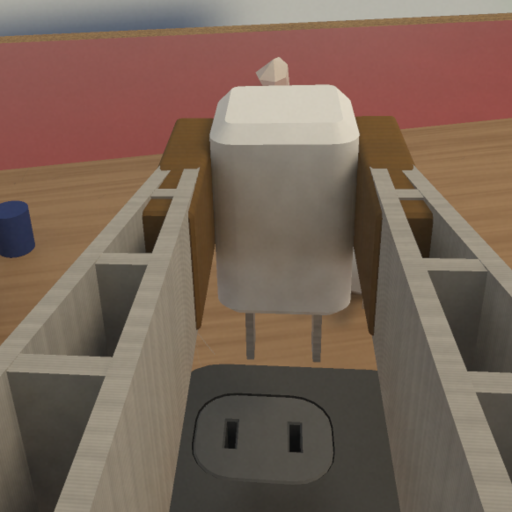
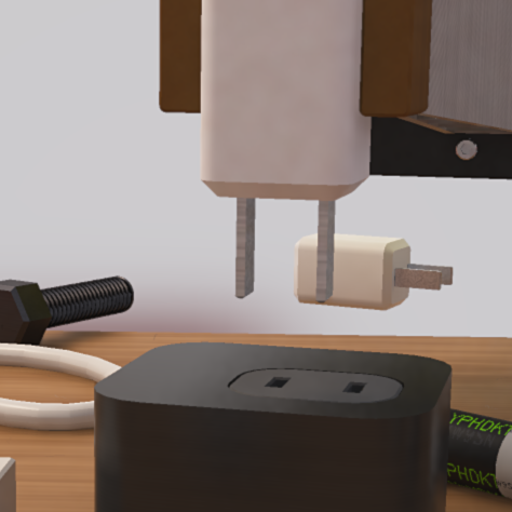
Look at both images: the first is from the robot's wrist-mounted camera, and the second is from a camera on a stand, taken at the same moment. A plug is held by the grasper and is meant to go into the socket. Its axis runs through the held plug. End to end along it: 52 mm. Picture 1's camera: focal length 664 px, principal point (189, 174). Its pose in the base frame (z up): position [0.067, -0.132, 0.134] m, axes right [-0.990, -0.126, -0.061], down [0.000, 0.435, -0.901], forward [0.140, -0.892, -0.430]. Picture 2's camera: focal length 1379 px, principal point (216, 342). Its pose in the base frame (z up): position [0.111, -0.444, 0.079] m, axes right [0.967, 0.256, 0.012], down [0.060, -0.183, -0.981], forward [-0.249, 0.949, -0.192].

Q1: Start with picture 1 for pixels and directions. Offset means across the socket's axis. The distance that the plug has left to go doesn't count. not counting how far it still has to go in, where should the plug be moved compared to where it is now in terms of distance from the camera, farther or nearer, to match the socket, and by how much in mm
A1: nearer, 7.2 mm
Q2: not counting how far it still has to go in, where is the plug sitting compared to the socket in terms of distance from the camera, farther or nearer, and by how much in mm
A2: farther, 7.2 mm
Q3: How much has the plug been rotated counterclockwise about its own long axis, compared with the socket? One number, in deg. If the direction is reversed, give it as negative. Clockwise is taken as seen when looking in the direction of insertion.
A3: 0.0
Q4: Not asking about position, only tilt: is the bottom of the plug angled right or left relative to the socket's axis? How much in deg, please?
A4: 0.0°
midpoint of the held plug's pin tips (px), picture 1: (283, 351)
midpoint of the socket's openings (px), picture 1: (262, 435)
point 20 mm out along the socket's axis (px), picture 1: (261, 356)
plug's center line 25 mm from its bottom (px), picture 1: (283, 243)
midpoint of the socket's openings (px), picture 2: (316, 384)
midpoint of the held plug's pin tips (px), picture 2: (284, 297)
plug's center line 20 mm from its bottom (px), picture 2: (287, 168)
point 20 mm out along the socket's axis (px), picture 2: (319, 262)
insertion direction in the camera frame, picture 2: [-0.01, 0.98, 0.19]
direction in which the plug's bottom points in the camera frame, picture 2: [-0.01, 0.98, 0.19]
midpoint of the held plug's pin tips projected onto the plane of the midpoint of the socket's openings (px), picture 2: (282, 392)
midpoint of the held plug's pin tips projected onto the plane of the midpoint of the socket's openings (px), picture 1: (283, 408)
